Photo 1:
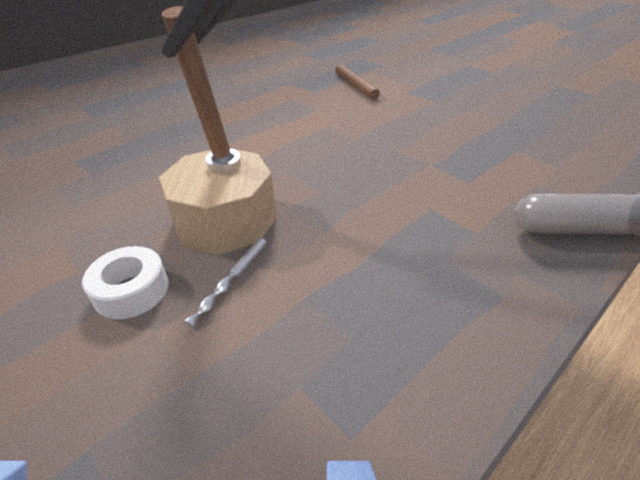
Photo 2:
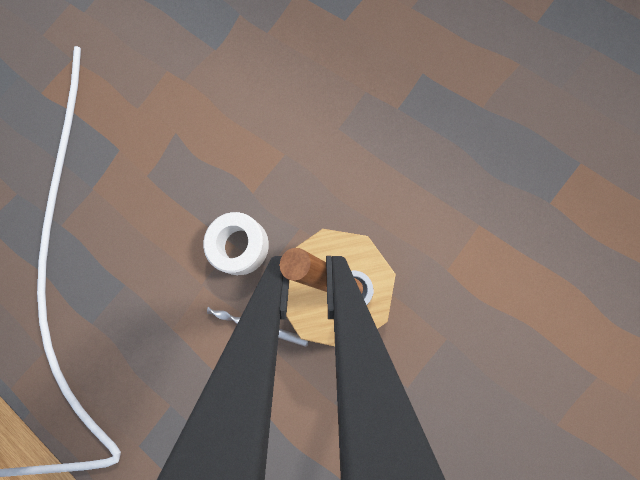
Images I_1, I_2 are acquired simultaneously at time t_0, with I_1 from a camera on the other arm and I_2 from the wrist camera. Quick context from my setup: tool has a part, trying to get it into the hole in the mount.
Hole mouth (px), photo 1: (222, 156)
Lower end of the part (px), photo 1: (221, 152)
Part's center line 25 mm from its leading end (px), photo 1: (208, 113)
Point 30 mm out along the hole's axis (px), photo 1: (212, 105)
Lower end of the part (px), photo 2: (352, 289)
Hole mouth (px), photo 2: (353, 289)
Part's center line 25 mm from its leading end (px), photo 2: (337, 282)
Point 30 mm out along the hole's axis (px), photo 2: (349, 284)
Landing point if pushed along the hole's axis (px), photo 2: (352, 289)
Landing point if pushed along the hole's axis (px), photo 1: (222, 157)
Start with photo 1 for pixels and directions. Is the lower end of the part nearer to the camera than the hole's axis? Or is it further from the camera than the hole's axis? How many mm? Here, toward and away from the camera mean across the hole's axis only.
0.5 mm nearer
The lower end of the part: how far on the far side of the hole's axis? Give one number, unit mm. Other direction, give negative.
-0.5
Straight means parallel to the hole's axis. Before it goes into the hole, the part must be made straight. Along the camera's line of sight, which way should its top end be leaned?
Away from the camera
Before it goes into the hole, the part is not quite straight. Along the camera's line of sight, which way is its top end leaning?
Toward the camera
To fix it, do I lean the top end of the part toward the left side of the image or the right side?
Right side
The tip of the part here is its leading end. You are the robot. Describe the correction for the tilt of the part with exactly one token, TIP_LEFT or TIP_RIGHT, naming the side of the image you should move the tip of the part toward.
TIP_LEFT
